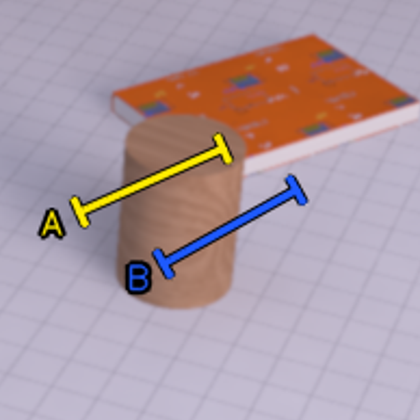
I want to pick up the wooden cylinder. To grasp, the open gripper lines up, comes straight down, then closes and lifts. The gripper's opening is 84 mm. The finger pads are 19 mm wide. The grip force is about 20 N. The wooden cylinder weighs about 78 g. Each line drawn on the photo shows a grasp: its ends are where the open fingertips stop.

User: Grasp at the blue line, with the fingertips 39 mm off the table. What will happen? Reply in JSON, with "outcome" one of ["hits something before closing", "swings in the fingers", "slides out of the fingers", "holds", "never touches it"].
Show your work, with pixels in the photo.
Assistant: Open fingertips: [163, 263] and [296, 190]
Way in: clear.
The fingers overlap it by 26 mm from their tips.
They meet a corner or a slope.
That's too steep for friction to hold.
Answer: {"outcome": "slides out of the fingers"}
